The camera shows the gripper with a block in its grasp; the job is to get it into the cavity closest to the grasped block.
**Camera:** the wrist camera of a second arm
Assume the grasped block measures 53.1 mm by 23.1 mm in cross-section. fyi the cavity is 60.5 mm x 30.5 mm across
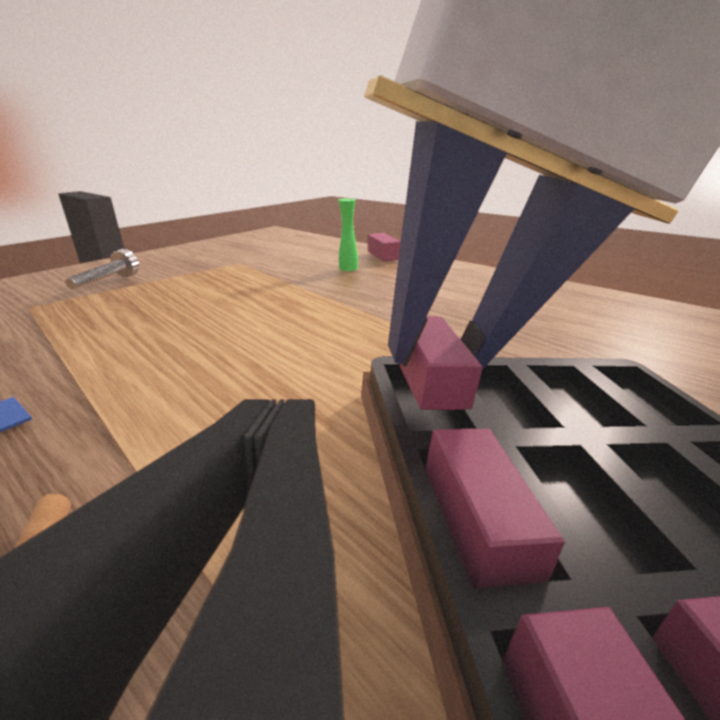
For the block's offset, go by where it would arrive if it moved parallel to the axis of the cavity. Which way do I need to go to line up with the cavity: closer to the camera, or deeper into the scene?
Deeper into the scene.
